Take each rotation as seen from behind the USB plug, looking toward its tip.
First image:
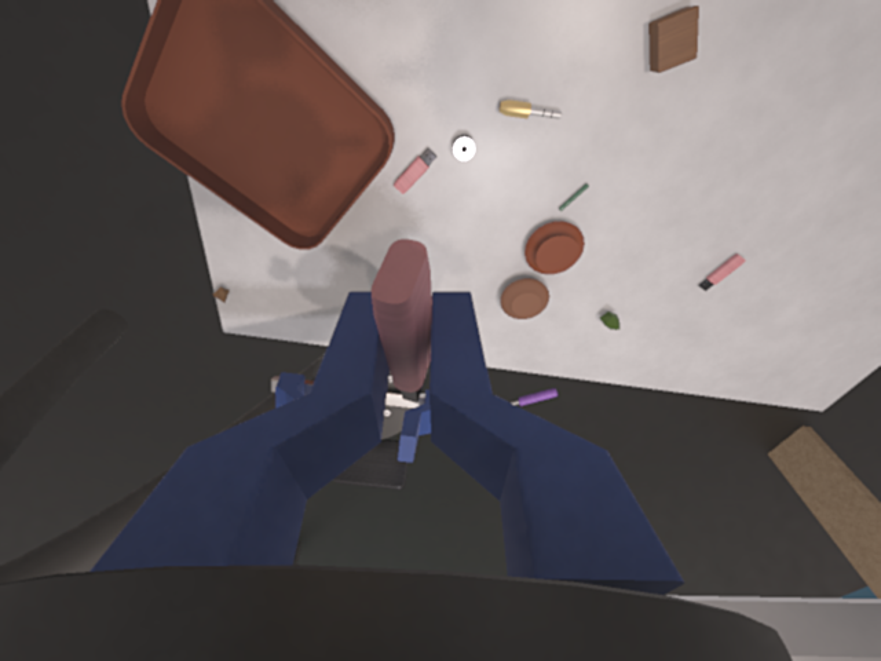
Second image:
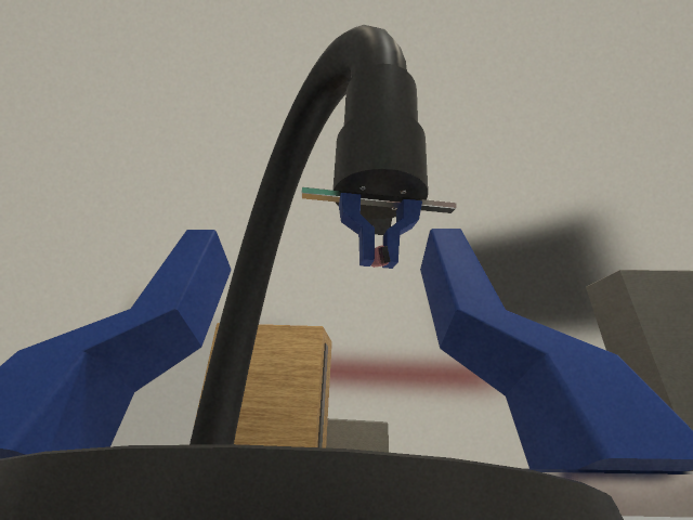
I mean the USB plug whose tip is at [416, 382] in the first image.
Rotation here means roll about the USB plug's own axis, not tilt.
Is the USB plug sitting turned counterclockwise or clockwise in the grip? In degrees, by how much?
Clockwise, 16°
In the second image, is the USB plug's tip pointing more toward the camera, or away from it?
Toward
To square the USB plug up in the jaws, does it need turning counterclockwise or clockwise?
Counterclockwise
